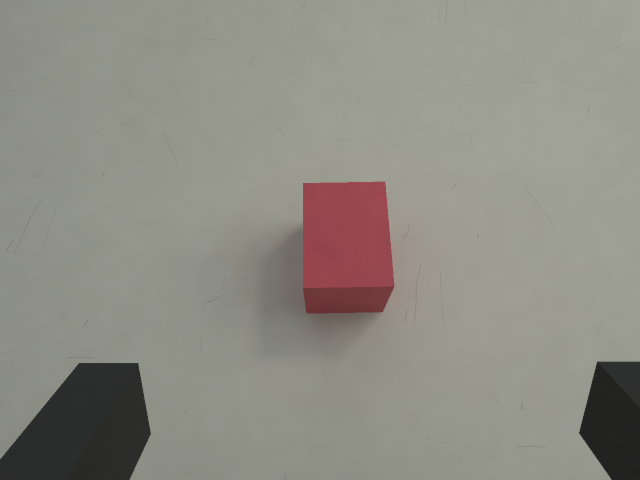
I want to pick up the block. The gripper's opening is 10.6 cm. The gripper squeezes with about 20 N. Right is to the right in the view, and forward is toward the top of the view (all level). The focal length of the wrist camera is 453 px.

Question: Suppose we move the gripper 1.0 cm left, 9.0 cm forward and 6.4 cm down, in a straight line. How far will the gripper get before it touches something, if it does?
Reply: All the way

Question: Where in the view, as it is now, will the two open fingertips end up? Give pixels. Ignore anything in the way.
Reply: (205, 199) and (440, 197)

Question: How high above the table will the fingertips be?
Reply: 3.1 cm
